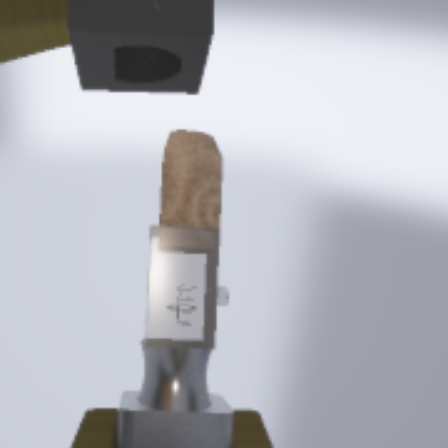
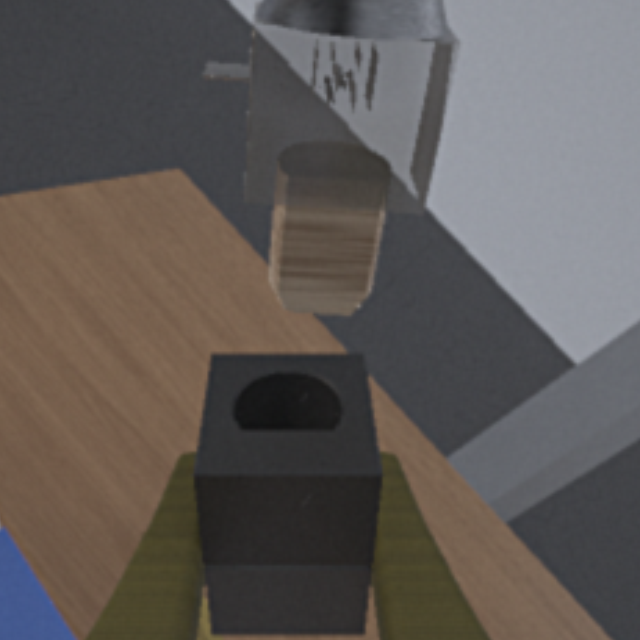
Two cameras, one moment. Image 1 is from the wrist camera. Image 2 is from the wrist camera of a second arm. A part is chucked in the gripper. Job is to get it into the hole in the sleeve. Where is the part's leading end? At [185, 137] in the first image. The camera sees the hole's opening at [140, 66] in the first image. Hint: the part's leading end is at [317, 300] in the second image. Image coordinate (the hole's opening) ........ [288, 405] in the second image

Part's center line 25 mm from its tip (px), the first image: [179, 275]
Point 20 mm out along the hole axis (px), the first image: [138, 175]
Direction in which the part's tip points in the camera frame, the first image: [0.04, -1.00, 0.08]
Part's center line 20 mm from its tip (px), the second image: [334, 167]
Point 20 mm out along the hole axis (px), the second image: [288, 282]
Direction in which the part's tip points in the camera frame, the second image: [-0.08, 0.82, 0.57]
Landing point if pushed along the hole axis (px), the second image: [315, 365]
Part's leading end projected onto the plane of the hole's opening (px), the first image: [186, 78]

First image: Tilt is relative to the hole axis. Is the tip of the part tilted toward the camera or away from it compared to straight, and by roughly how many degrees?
Toward the camera, 4°

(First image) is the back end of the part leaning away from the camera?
yes

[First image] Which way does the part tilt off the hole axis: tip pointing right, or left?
Right

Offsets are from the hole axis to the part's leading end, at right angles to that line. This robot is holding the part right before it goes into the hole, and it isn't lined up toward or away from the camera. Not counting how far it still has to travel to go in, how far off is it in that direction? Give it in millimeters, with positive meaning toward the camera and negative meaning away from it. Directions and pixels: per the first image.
-4.3 mm

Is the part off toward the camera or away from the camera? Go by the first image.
away from the camera

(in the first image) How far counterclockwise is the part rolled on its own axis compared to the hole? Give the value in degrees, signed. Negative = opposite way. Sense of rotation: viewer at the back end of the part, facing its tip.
0

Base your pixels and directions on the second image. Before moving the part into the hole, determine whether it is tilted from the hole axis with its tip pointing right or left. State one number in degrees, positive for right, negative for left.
-4

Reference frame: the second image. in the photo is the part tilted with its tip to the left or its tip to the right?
left

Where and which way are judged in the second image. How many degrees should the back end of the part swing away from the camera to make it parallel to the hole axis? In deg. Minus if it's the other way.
2
